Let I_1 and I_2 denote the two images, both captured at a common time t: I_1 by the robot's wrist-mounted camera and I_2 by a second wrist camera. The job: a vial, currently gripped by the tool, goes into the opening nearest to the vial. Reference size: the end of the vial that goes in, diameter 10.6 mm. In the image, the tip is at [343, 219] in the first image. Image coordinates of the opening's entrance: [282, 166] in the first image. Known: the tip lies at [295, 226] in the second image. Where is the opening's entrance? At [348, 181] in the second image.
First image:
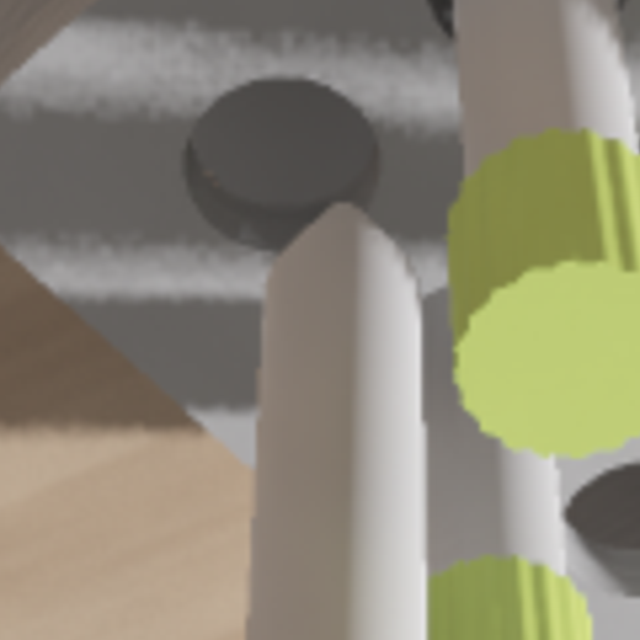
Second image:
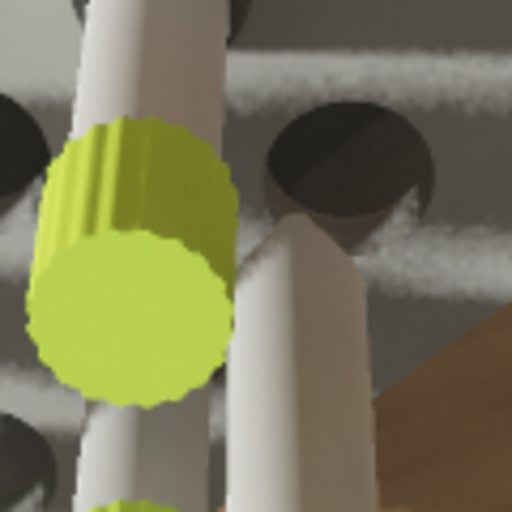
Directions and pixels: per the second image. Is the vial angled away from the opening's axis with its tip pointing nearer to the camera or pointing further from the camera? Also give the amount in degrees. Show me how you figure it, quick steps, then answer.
If it were straight, the vial would be seen about 32° from end-on
It's seen about 33° from end-on
Its tail end leans 33 - 32 = 1° further from the camera, so its tip points nearer to the camera
Answer: 1 deg nearer
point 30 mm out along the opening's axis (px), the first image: [278, 422]
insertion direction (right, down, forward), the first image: [0.03, -0.75, 0.66]
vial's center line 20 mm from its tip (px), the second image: [299, 378]
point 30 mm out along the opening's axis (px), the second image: [353, 401]
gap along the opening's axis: 6.8 mm
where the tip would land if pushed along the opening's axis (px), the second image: [295, 181]
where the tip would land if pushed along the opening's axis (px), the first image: [342, 166]
